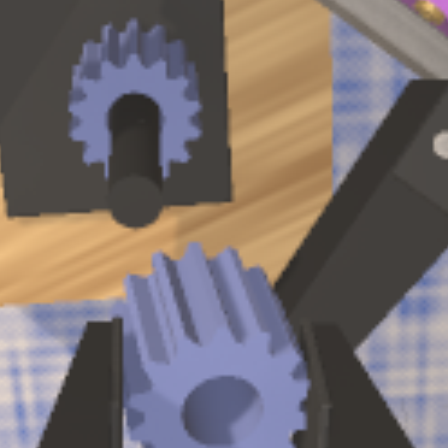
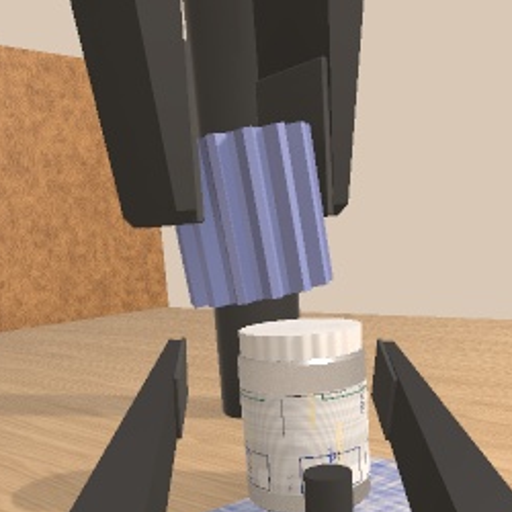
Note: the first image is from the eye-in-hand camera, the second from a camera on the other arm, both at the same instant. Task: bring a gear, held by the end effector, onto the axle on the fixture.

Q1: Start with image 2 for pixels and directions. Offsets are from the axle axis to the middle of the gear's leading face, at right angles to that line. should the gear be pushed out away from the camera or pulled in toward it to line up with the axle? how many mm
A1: pushed out away from the camera, 1.0 mm
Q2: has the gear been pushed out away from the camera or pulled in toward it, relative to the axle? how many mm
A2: pulled in toward the camera, 1.0 mm
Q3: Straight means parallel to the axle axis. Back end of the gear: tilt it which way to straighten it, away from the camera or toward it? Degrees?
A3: Away from the camera, 2°
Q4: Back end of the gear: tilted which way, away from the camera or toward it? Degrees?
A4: Toward the camera, 2°
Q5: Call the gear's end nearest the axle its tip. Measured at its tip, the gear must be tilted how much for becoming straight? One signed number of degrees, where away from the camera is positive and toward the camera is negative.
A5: -2°
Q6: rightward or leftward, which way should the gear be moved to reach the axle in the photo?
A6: rightward
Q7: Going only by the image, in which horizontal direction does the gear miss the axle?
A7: Leftward
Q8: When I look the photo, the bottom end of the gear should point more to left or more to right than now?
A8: left
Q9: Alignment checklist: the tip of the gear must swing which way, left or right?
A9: left
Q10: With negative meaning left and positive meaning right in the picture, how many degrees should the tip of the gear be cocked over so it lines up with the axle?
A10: -6°
